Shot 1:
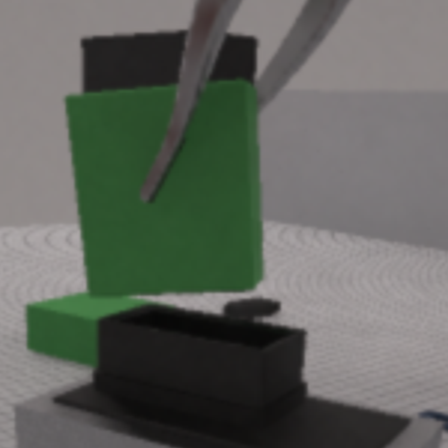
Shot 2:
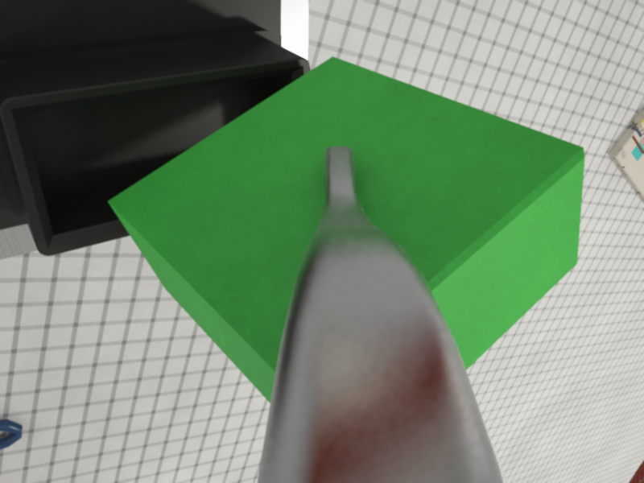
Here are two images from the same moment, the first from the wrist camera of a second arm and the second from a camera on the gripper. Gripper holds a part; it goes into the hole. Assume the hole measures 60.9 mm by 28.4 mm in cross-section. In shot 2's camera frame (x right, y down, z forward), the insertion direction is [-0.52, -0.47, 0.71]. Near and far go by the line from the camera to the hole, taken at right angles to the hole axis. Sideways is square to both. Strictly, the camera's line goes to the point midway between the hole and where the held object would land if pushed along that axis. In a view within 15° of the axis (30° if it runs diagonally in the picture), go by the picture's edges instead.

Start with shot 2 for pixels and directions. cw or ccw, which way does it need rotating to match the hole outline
cw
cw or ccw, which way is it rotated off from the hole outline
ccw
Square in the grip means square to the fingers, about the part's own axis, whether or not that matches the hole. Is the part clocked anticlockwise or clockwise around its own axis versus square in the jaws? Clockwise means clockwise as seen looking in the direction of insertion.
anticlockwise
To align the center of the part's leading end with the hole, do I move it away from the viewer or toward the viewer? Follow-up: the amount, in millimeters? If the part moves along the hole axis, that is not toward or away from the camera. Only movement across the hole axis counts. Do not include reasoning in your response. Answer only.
9 mm toward
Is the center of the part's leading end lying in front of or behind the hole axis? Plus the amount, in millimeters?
9 mm behind
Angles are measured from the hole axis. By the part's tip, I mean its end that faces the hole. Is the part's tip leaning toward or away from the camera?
It's leaning toward the camera.
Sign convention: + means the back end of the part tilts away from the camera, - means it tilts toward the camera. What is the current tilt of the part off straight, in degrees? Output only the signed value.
+3.8
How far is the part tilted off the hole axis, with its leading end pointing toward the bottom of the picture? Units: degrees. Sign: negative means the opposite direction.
5.7
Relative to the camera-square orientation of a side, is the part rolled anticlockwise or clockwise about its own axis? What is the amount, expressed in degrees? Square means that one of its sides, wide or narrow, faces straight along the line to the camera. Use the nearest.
27.6 deg clockwise
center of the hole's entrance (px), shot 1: (201, 324)
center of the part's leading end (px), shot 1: (178, 288)
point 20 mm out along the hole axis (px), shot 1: (203, 267)
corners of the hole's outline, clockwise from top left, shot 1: (109, 318), (153, 305), (294, 330), (258, 346)
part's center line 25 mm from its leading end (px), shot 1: (172, 217)
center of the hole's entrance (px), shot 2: (180, 153)
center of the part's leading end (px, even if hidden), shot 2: (247, 171)
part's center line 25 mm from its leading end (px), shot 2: (312, 214)
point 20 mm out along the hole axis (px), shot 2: (214, 189)
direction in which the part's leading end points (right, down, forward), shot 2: [-0.61, -0.43, 0.66]
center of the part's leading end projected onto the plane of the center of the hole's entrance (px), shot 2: (228, 154)
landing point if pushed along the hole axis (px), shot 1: (177, 317)
